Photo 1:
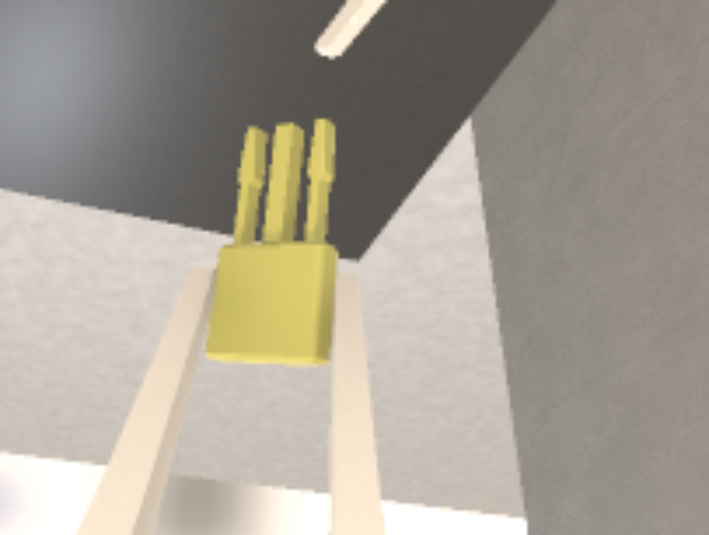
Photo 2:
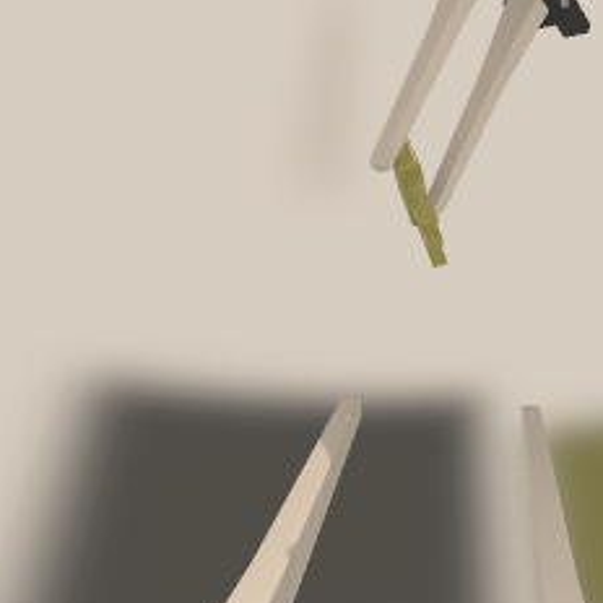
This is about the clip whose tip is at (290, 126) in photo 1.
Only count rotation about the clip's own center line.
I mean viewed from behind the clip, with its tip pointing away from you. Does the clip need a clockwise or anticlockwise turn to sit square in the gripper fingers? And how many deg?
clockwise, 30 degrees
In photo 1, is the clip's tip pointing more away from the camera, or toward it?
away
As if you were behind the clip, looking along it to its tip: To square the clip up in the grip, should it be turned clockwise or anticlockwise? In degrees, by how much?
clockwise, 30 degrees
